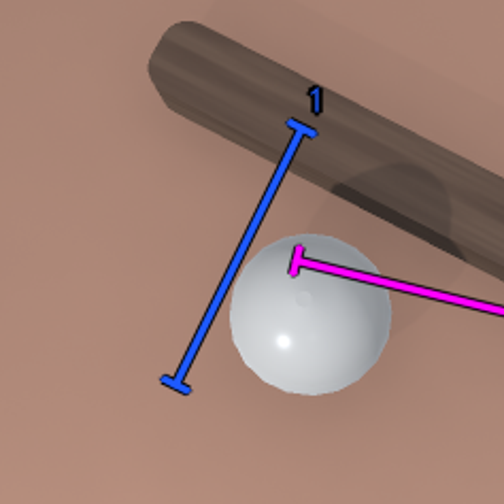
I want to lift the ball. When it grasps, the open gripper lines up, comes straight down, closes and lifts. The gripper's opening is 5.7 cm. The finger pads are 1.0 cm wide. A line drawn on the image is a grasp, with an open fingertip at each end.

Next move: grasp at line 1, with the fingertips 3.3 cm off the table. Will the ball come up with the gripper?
No
